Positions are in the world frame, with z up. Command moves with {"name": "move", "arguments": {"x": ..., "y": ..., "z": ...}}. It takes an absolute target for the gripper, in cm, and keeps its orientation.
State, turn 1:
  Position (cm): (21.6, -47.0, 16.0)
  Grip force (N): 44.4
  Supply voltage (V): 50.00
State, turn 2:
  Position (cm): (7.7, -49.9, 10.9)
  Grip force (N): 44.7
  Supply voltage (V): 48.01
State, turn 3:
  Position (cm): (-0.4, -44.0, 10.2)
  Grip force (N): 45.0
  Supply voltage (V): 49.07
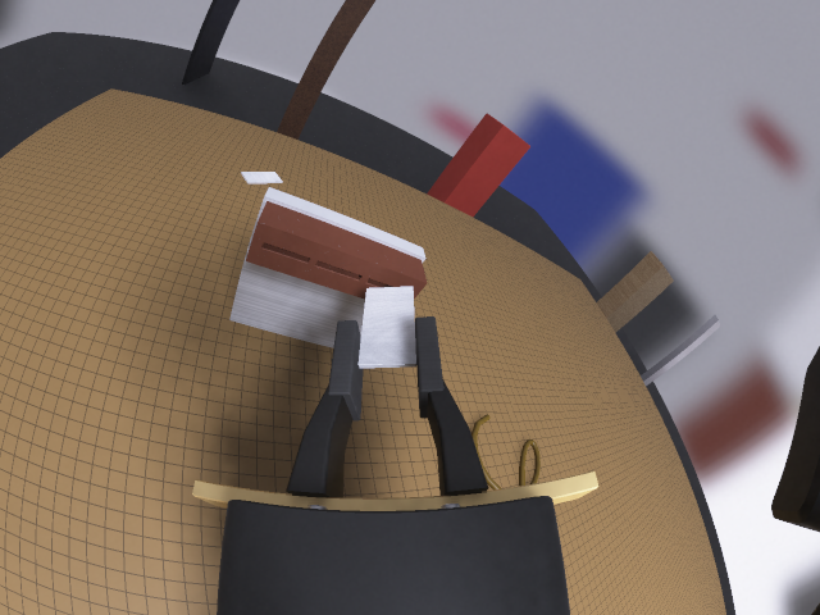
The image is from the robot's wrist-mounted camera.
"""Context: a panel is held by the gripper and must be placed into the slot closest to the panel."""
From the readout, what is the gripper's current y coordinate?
-44.0 cm
